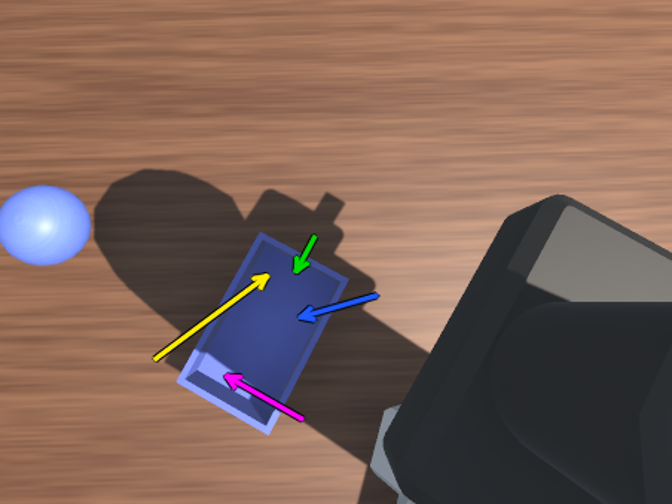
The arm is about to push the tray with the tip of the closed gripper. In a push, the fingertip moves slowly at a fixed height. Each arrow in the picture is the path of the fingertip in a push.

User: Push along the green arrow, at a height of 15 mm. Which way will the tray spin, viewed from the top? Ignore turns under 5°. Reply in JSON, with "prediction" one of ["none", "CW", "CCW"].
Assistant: {"prediction": "none"}
